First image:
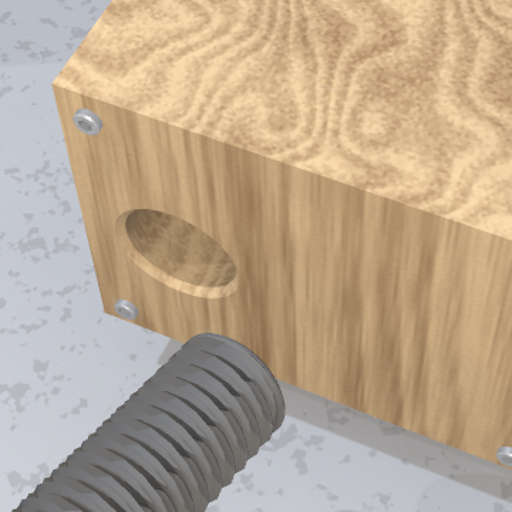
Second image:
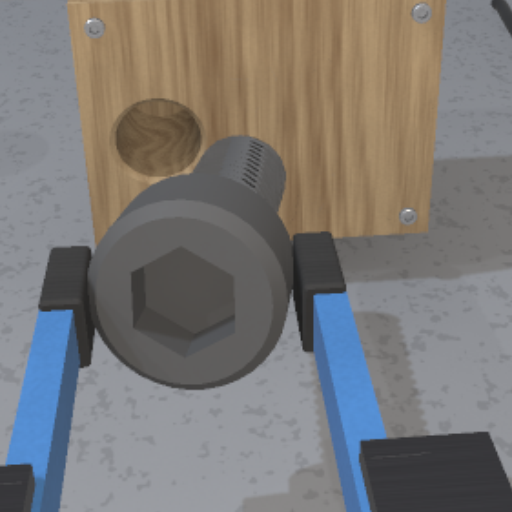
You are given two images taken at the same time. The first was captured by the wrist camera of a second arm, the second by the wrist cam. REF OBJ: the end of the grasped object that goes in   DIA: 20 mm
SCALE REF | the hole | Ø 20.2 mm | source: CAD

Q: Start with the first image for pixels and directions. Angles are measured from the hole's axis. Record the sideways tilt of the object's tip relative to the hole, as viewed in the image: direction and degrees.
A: Right, 14.4°
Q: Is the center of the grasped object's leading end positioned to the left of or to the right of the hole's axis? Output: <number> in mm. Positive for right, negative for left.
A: 18.0
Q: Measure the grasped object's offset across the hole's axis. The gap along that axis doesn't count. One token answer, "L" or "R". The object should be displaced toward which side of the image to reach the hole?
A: L
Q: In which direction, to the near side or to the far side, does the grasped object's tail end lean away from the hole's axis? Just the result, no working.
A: Near side
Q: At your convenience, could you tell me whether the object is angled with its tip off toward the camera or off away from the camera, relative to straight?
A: Away
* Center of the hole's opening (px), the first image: (176, 254)
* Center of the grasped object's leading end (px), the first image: (235, 382)
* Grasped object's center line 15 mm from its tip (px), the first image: (175, 444)
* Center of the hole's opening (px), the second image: (158, 142)
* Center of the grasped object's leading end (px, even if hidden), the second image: (242, 177)
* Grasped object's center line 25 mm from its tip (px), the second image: (224, 213)
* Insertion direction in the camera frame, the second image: [-0.07, -0.45, 0.89]
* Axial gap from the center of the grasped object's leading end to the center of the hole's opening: 16.9 mm
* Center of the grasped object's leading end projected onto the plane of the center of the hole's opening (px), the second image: (237, 141)
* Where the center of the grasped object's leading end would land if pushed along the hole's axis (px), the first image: (279, 295)
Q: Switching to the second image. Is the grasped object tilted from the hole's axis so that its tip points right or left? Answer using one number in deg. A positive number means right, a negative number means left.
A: 11.0
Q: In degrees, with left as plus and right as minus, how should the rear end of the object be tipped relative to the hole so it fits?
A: -11.0°
